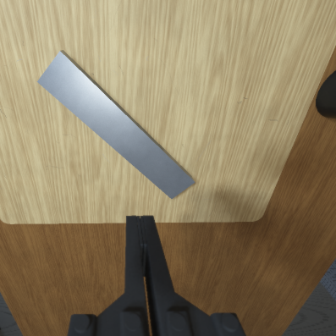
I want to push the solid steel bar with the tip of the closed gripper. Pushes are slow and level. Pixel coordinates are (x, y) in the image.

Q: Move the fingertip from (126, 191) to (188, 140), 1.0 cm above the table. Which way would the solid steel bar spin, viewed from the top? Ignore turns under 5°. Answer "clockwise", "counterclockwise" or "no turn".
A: counterclockwise

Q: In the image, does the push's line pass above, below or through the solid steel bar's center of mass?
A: Below it

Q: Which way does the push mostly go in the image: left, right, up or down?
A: right
